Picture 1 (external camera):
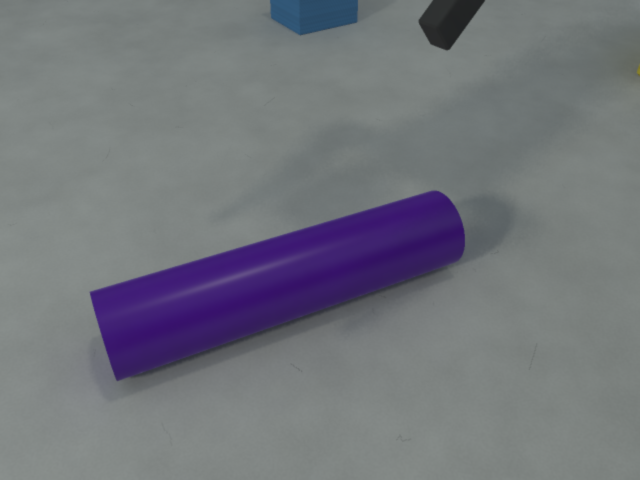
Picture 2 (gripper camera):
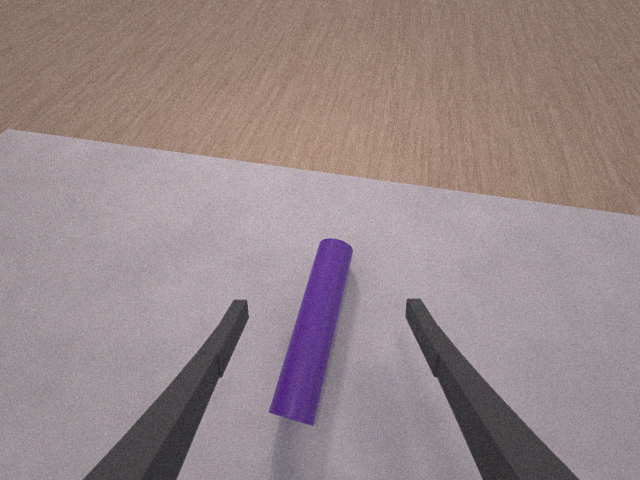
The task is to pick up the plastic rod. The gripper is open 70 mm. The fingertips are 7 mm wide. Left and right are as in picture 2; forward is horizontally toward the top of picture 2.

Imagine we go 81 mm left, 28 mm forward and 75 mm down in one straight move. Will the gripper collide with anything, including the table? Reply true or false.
false
